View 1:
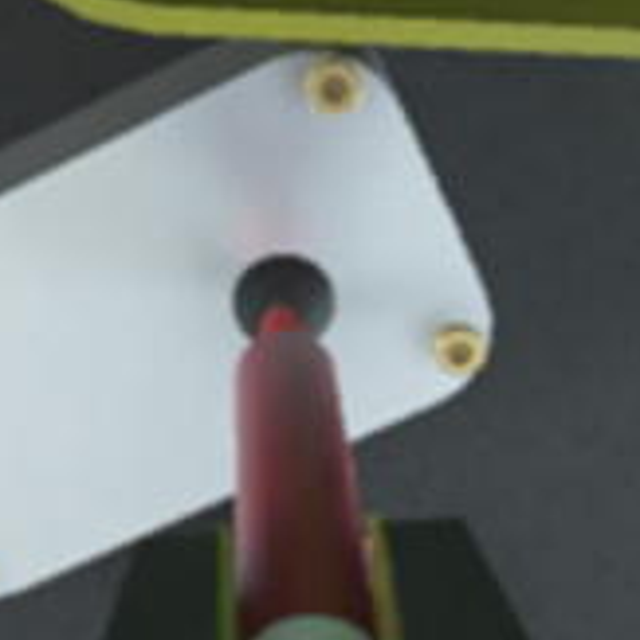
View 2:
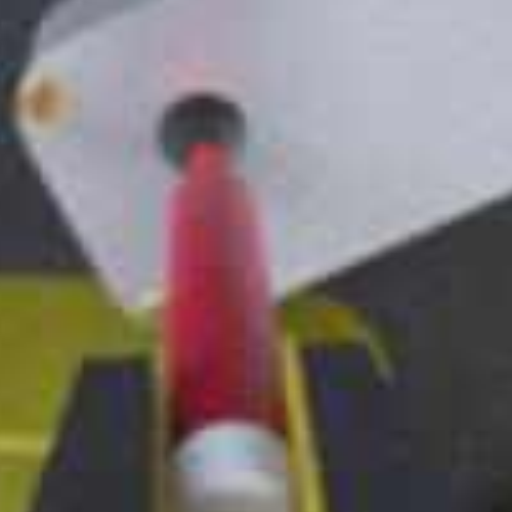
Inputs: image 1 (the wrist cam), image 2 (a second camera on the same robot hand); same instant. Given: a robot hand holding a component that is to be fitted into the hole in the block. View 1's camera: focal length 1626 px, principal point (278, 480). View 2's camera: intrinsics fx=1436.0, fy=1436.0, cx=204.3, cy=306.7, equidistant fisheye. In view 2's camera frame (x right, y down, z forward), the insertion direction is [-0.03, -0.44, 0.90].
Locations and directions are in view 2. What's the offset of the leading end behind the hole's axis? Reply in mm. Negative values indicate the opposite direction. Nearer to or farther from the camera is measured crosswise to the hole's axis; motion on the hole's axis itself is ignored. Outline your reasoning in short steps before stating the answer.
View 2: leading end at (207, 143), hole at (202, 136)
View 1: leading end at (279, 302), hole at (283, 303)
Let g be the gap along the axis, d the offset away from view 2's camera, and s the offset to the right in view 2
s ≈ 0.5 mm
In view 2 it looks 1.0 mm out along the axis: 0.33 g + 0.94 d = 1.0
In view 1 it looks -0.1 mm out along the axis: 0.34 g - 0.94 d - 0.01 s = -0.1
Solving: g = 1.4 mm, d = 0.6 mm
So: 0.6
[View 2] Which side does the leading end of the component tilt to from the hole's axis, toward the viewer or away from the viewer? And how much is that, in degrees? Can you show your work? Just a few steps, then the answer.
If it were straight, the component would be seen about 20° from end-on
It's seen about 20° from end-on
Its rear end leans 20 - 20 = 0°
So: 0 degrees
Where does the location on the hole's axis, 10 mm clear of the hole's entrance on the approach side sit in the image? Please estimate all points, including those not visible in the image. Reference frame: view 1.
(286, 332)
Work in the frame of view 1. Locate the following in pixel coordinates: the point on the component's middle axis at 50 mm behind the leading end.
(294, 486)
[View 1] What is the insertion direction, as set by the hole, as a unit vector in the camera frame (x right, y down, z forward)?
[-0.03, -0.44, 0.90]
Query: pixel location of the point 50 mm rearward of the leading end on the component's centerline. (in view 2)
(219, 307)
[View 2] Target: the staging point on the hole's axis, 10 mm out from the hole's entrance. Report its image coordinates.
(204, 161)
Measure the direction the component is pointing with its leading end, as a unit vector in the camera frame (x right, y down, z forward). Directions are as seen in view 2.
[-0.02, -0.44, 0.90]
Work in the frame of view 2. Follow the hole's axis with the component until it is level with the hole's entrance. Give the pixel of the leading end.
(207, 140)
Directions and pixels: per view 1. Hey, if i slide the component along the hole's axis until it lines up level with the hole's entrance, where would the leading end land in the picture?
(279, 298)
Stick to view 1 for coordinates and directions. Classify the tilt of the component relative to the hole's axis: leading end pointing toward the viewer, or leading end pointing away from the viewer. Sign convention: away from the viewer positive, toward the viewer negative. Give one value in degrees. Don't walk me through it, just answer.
0
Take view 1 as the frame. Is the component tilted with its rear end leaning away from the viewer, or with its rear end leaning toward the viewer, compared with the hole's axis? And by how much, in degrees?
0 degrees
